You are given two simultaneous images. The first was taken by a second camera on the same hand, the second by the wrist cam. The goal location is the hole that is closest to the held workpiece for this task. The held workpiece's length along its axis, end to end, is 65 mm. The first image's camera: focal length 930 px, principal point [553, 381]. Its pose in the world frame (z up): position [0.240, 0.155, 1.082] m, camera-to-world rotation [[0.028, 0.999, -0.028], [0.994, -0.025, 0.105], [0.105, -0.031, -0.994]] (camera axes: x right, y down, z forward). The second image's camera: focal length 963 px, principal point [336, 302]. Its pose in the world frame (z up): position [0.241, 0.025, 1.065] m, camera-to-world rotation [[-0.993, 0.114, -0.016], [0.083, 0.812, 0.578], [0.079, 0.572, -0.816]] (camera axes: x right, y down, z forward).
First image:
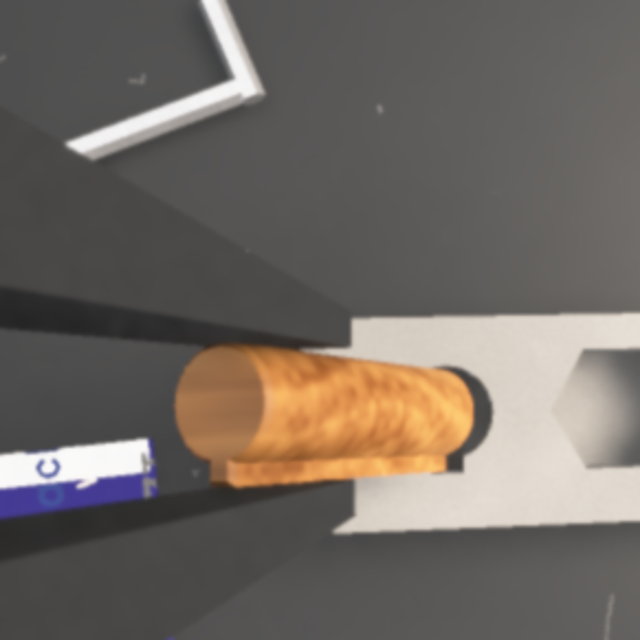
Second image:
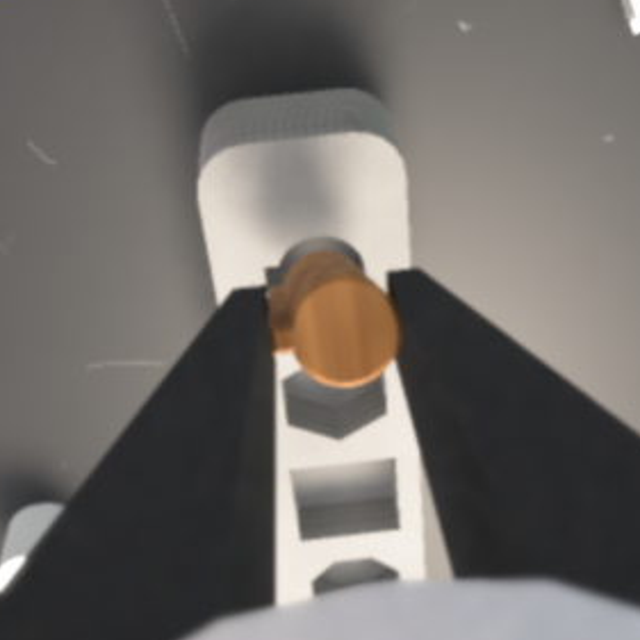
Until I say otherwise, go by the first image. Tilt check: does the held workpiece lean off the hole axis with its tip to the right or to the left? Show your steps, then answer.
Tip at [436, 413]
50 mm back along its center line: [284, 406]
If it were straight, that would be at [429, 413]
The difference has a component of 149.1 px to the left
At about 6.3 px/mm, that's 149.1 / 6.3 = 23.7 mm
Its rear end leans asin(23.7 / 50) = 28° that way, so its tip points to the right
Answer: Right
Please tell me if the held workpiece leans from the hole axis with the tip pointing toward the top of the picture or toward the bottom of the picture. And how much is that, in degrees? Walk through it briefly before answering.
Tip at [436, 413]
50 mm back along its center line: [284, 406]
If it were straight, that would be at [429, 413]
The difference has a component of 7.5 px toward the top of the picture
At about 6.22 px/mm, that's 7.5 / 6.22 = 1.2 mm
Its rear end leans asin(1.2 / 50) = 1° that way, so its tip points toward the bottom of the picture
Answer: Down, 1 deg
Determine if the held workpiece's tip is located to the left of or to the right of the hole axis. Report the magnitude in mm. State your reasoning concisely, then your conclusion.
Tip at [436, 413], hole at [446, 412]
Gap along the axis ≈ 10.0 mm
Pushed straight in, it lands at [437, 412]
Its miss has a component of 8.9 px to the left
Scale that way ≈ 4.5 px/mm
Offset = 8.9 / 4.5 = 2.0 mm
Answer: Left, 2.0 mm
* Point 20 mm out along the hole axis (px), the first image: [445, 413]
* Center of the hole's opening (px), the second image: [321, 274]
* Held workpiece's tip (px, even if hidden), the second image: [323, 290]
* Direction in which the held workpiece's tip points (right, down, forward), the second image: [-0.07, -0.12, 0.99]
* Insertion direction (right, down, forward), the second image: [-0.08, -0.57, 0.82]
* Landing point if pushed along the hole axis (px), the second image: [320, 267]
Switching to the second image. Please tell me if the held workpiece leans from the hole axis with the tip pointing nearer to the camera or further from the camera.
Further
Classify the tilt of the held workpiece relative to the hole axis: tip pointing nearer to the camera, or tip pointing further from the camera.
Further
